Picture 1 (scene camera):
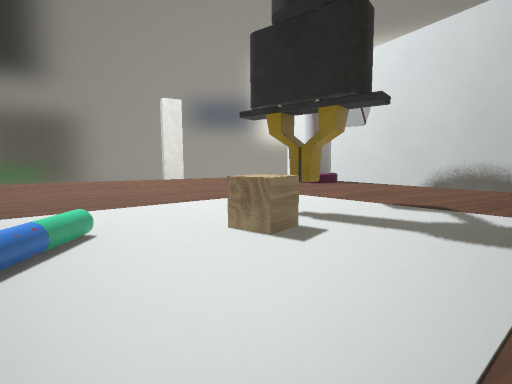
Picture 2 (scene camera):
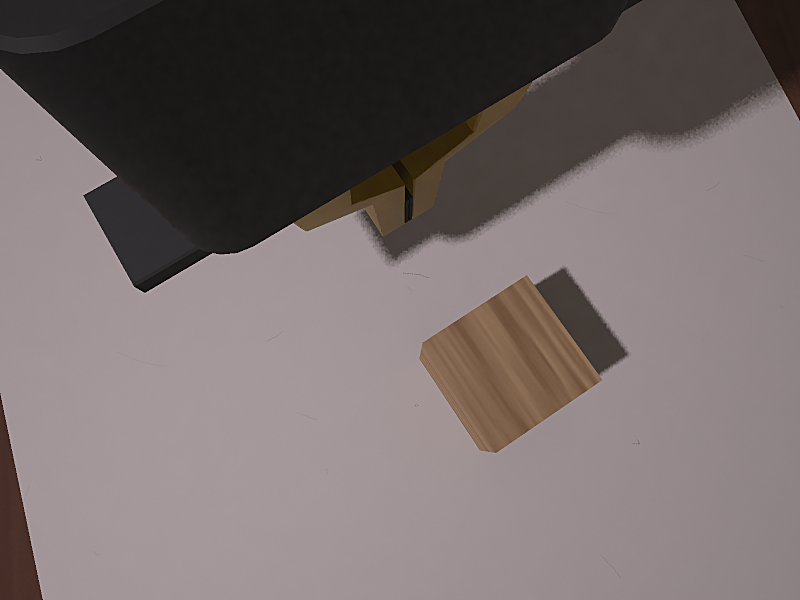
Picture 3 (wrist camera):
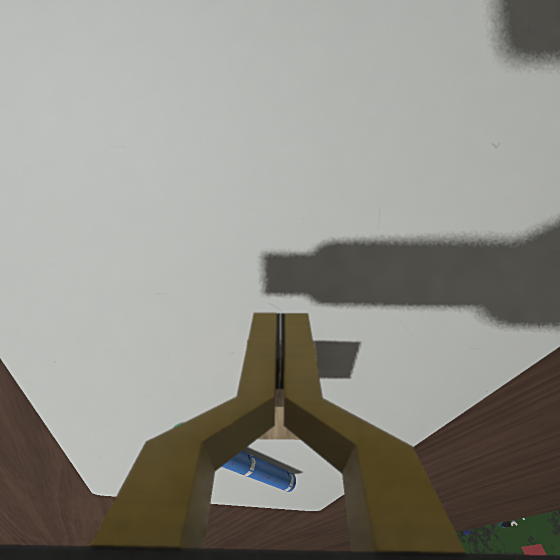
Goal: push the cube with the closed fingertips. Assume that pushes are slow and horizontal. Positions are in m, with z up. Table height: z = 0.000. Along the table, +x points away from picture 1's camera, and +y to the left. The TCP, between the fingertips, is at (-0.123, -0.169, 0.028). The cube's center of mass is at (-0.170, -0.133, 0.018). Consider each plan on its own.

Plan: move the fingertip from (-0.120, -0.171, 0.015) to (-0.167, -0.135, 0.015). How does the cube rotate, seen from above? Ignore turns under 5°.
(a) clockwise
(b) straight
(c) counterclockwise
b

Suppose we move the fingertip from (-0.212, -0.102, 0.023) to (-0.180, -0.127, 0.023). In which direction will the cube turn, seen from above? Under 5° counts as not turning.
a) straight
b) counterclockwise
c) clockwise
a

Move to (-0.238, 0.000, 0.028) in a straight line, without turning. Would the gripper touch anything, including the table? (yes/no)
yes

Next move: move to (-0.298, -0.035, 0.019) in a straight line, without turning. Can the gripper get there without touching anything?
No

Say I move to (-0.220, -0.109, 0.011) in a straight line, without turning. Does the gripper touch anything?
Yes.
